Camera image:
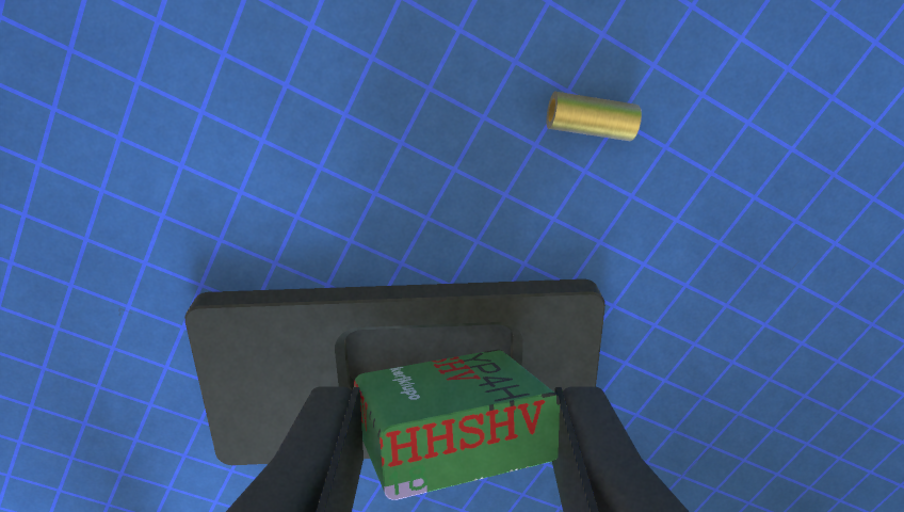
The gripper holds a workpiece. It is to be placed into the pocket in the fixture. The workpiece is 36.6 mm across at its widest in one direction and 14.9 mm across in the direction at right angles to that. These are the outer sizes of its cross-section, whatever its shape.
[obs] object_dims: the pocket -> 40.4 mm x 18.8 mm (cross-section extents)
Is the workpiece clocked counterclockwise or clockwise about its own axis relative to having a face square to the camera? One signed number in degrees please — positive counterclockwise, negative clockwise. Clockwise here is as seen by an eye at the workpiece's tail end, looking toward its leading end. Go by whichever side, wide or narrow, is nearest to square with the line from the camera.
-31
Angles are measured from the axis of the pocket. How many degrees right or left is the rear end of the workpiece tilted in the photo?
16° right.
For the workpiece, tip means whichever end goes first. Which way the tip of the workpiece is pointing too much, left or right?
It points too much to the left.
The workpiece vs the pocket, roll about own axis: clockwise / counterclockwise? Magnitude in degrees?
0°
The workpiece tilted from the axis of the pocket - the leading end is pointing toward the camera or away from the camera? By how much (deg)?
Away, 15°
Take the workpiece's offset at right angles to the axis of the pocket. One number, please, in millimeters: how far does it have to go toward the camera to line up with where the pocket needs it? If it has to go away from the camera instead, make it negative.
+2.6 mm
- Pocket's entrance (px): [430, 364]
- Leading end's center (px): [434, 391]
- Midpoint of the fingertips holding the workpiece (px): [457, 423]
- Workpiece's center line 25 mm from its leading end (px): [471, 439]
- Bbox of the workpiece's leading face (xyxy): [352, 347, 507, 437]
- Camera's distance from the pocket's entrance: 15.3 cm
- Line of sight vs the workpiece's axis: 28°
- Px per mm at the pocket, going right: 4.2
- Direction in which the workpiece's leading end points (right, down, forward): [-0.33, -0.17, 0.93]
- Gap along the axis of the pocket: 6.6 mm
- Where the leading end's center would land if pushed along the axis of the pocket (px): [433, 373]
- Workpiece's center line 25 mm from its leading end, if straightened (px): [437, 472]
